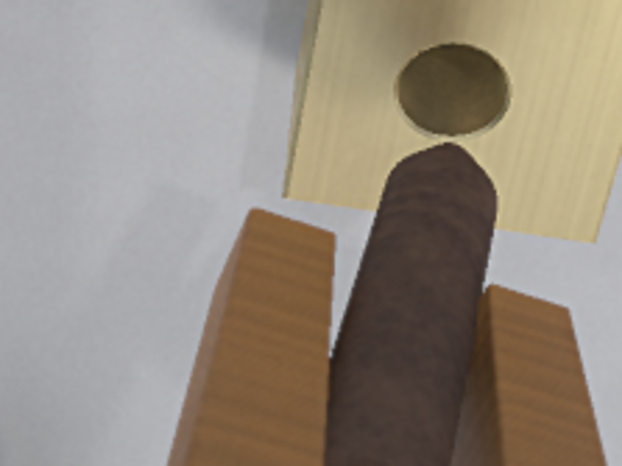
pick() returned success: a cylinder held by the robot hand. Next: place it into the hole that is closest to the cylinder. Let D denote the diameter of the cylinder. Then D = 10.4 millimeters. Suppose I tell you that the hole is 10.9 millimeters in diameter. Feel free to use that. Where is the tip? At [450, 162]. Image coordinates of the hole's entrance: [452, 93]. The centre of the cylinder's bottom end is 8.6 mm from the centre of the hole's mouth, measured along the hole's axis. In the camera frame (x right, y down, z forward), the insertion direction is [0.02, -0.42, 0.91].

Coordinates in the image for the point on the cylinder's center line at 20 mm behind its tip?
[417, 293]
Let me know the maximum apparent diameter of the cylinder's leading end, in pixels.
46
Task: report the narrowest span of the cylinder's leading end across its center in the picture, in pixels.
39
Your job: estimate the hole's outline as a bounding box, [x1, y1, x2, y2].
[397, 46, 507, 138]
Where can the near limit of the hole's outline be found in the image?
[449, 46]
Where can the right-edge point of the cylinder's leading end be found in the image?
[472, 163]
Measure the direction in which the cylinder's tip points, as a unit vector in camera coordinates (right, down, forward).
[0.19, -0.34, 0.92]
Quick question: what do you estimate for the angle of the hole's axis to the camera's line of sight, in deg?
34
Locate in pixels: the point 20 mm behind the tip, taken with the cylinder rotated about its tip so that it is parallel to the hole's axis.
[458, 311]
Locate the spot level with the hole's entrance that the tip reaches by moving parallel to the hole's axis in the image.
[447, 110]
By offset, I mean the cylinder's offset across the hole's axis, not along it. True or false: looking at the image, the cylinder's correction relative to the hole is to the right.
True
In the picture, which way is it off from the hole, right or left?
left
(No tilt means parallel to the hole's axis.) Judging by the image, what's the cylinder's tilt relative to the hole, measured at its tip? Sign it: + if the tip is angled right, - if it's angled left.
10°
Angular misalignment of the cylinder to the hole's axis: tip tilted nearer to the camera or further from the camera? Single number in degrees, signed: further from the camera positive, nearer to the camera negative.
5
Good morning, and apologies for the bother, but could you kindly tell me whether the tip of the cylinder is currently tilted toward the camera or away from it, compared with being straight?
Away
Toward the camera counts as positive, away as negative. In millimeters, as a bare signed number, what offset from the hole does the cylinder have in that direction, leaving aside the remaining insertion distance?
-2.0
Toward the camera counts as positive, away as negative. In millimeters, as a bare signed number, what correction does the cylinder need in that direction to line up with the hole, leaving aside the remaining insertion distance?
2.0
